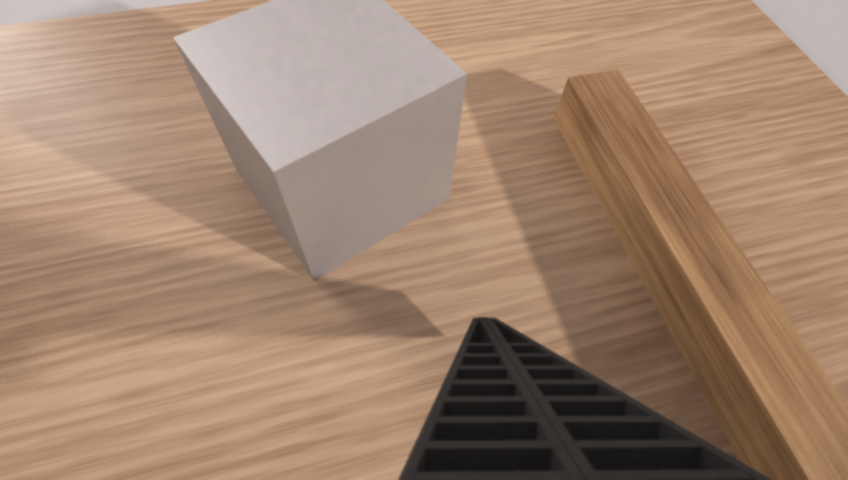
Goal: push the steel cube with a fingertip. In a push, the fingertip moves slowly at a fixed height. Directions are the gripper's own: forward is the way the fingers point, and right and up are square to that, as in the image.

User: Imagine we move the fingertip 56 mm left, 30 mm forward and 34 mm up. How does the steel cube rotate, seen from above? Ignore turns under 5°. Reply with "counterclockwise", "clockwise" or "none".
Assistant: clockwise

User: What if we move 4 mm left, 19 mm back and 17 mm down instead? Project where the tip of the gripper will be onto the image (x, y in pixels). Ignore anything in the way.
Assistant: (476, 419)

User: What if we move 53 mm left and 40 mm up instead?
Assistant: (302, 200)

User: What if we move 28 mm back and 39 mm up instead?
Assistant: (509, 219)

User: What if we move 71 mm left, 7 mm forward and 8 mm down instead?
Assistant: (256, 350)

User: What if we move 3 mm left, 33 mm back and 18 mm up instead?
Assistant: (497, 312)
